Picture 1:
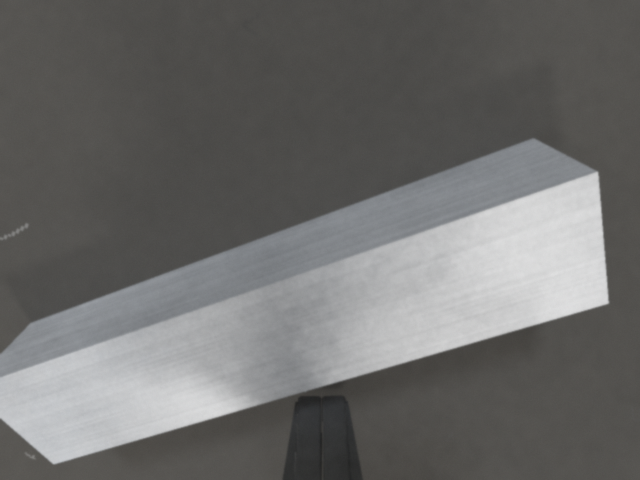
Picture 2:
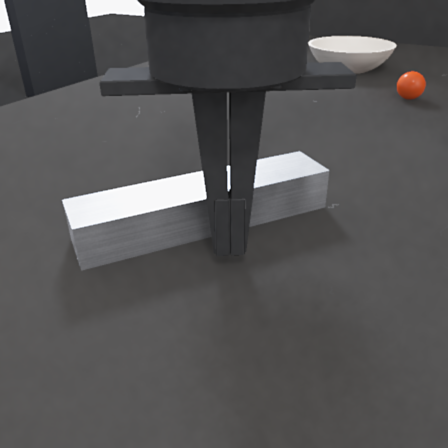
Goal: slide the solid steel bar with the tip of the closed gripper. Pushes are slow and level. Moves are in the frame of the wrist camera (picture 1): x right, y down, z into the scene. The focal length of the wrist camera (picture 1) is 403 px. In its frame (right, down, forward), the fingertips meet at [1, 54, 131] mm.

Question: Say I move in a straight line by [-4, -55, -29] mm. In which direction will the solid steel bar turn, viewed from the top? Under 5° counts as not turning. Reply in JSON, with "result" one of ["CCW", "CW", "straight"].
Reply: {"result": "CCW"}
